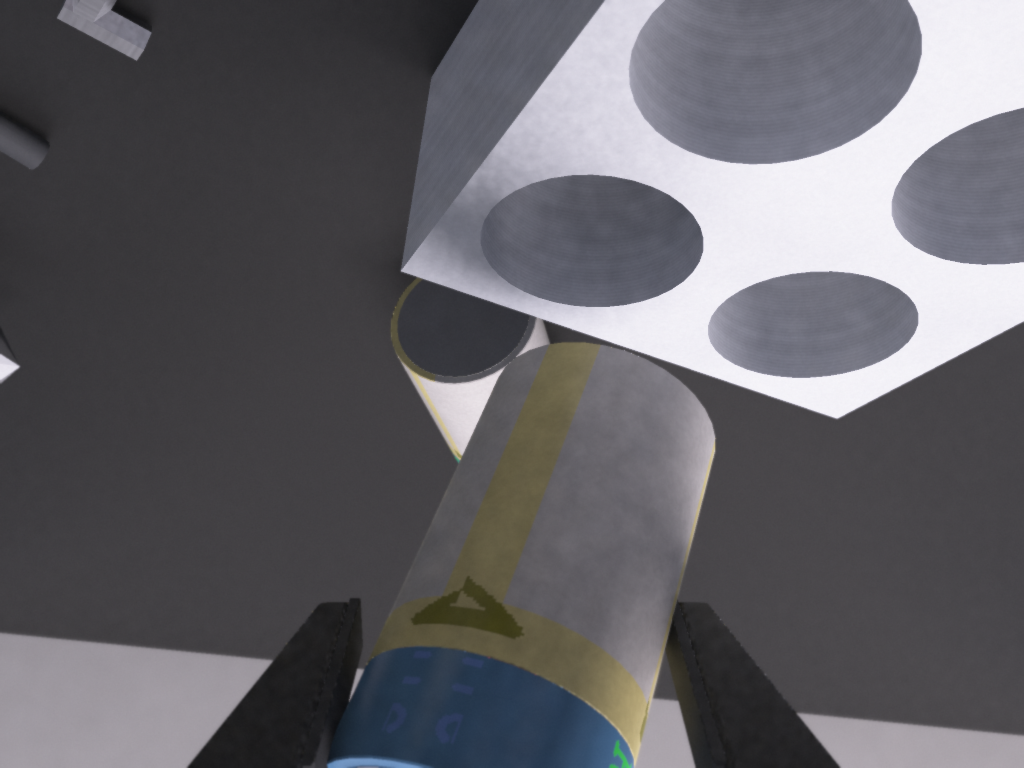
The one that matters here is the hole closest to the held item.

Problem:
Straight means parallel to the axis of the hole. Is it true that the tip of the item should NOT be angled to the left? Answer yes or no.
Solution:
no
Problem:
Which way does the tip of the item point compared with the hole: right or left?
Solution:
Right
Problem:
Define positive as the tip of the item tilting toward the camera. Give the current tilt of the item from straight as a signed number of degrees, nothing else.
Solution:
-14.3
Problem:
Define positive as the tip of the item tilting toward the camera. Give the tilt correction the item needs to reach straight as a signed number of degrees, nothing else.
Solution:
14.3
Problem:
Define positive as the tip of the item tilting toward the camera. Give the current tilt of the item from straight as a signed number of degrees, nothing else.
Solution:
-14.3
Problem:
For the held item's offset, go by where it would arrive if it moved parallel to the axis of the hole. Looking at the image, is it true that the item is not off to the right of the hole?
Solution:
No
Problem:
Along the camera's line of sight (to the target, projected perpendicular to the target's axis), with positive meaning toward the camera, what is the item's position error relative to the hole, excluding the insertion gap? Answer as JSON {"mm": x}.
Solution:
{"mm": -6.8}
